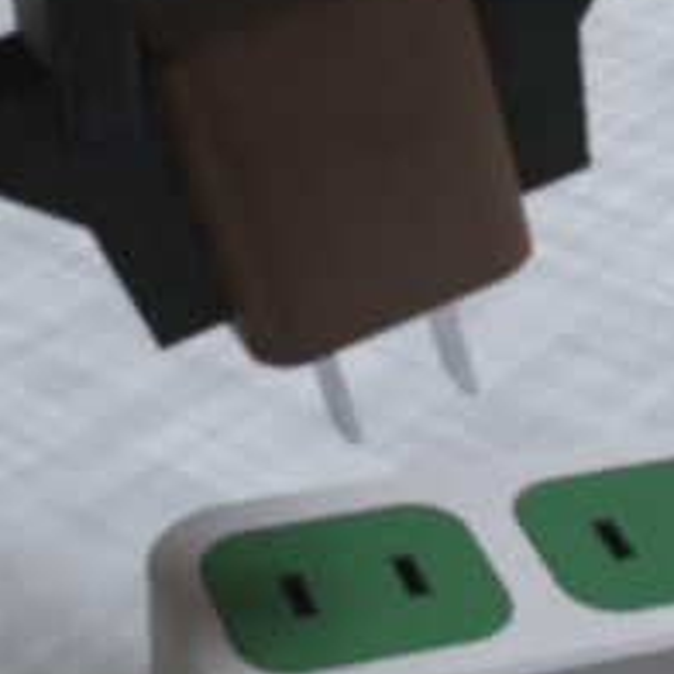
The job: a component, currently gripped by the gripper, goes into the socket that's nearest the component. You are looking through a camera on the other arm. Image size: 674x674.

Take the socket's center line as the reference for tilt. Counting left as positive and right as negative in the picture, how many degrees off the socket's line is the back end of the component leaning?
17°

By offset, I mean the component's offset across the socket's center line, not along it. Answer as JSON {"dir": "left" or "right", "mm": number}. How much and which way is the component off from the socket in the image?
{"dir": "right", "mm": 4.3}
